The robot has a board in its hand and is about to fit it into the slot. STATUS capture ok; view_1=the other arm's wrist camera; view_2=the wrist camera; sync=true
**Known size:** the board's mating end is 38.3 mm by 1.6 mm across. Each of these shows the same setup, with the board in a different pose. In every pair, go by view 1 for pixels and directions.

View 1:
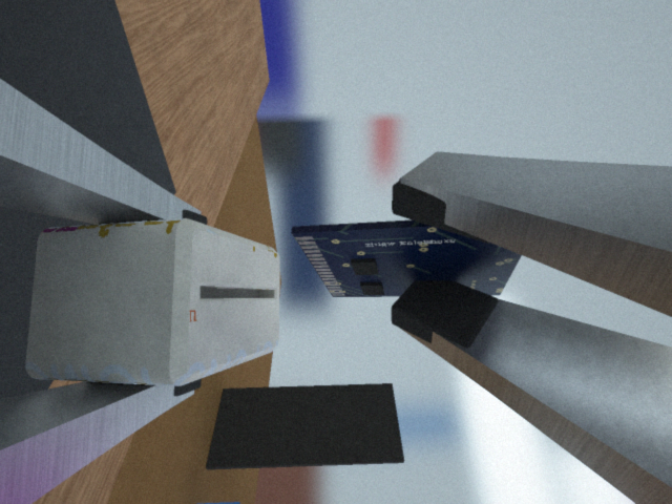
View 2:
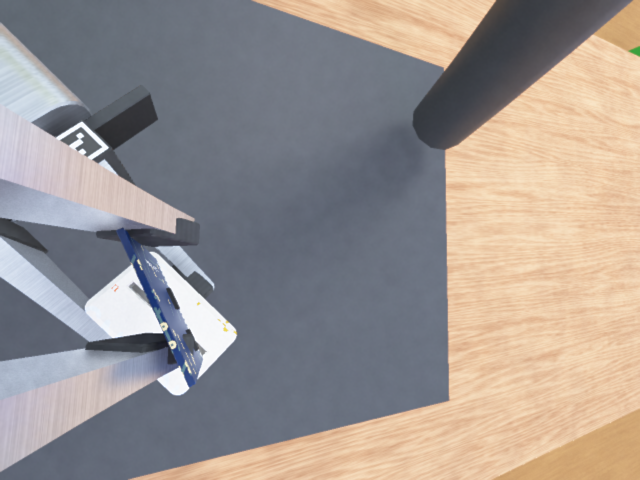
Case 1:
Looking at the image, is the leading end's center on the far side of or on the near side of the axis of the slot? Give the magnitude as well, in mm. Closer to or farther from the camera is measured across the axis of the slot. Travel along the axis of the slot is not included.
Far side, 1.6 mm
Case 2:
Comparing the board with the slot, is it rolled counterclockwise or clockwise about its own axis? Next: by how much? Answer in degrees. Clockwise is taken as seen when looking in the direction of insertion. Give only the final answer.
Clockwise, 19°
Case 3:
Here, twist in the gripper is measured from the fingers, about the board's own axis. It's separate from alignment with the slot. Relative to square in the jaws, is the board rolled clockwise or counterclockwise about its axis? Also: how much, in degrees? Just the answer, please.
Counterclockwise, 27°
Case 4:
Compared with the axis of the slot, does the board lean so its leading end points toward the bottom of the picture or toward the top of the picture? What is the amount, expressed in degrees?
0°
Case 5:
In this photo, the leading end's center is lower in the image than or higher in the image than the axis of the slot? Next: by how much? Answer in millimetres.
Higher, 5.8 mm

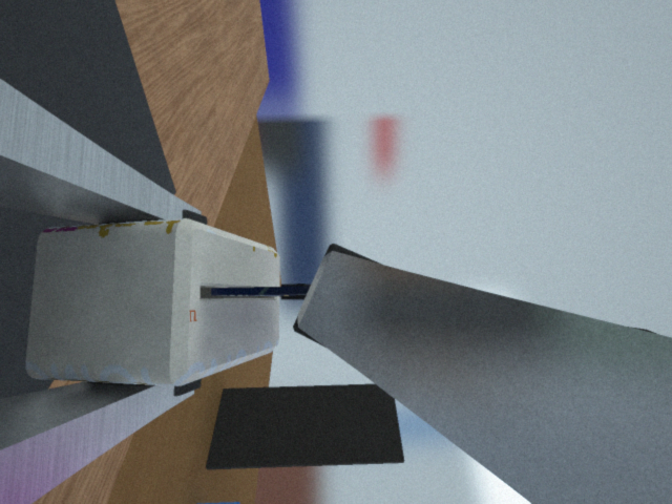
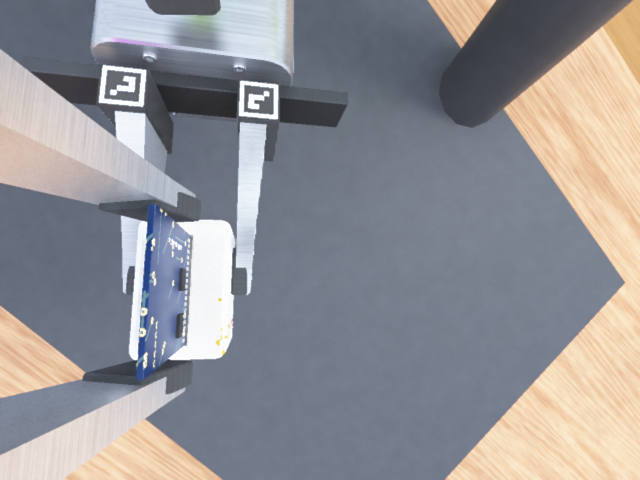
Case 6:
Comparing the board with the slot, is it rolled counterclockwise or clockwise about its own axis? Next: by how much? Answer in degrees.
0°
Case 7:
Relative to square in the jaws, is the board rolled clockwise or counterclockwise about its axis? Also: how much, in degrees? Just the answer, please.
0°
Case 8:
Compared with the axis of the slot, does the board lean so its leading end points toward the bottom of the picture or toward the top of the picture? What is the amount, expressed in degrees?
0°
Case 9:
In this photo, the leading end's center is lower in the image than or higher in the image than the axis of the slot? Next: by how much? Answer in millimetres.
0.0 mm
